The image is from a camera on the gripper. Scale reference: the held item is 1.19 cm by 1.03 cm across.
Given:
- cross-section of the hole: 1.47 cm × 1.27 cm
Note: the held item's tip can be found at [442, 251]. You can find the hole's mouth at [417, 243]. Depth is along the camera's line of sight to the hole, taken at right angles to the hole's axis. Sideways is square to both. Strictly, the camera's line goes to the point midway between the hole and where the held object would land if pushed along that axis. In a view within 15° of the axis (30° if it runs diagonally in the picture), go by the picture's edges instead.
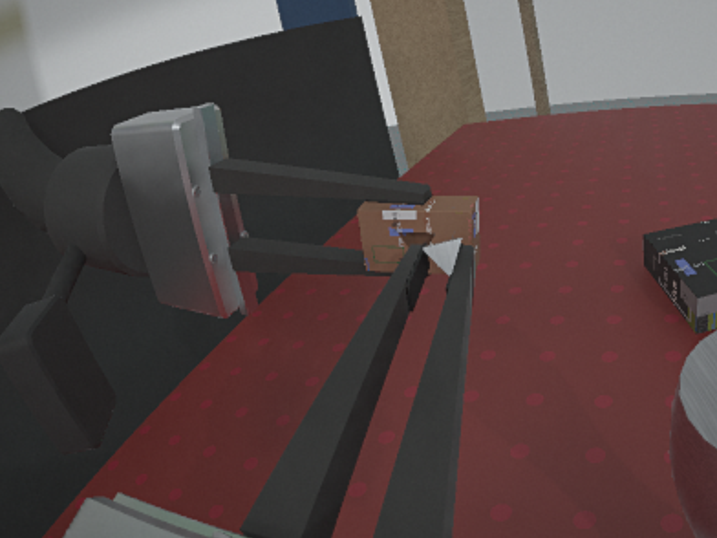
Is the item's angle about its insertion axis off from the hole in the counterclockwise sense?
Yes.
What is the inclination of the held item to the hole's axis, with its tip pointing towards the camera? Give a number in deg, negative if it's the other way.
-29
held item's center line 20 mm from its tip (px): [443, 253]
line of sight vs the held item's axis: 2°
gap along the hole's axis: 4.9 mm
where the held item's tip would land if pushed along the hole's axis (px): [444, 245]
